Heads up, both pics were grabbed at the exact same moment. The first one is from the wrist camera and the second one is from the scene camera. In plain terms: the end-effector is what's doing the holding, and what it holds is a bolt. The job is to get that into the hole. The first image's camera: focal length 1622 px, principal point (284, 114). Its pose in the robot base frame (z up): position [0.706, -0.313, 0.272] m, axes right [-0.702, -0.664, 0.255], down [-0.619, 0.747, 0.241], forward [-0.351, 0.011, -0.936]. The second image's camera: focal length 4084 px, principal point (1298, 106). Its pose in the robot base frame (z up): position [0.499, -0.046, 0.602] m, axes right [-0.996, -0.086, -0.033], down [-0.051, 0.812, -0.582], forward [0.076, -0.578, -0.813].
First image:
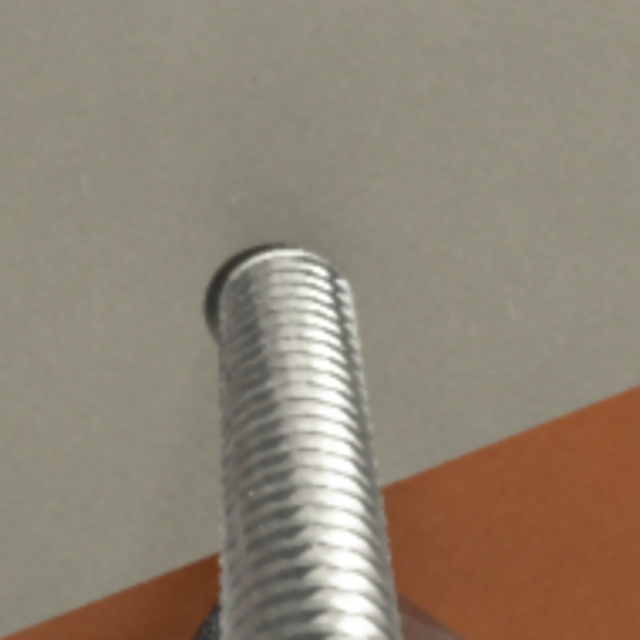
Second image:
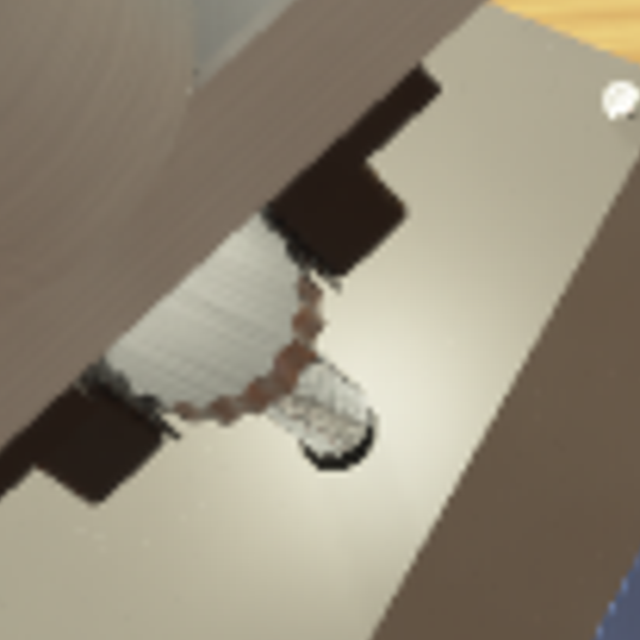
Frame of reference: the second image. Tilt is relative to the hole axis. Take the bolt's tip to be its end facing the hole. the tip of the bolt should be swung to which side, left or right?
right
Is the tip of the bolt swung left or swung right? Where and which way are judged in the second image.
It's swung left.
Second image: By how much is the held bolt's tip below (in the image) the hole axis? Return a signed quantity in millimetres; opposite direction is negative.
-1
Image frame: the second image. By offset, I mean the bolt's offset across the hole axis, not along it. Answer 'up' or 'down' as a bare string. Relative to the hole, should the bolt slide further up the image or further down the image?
down
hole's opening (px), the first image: (273, 307)
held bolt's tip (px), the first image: (285, 302)
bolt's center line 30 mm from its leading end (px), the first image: (308, 607)
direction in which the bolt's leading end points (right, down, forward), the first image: [-0.04, -0.47, 0.88]
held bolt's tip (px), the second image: (333, 417)
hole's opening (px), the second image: (338, 433)
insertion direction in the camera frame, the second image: [0.14, 0.39, 0.91]
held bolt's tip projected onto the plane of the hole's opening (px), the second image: (338, 421)
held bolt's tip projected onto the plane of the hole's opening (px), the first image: (285, 291)
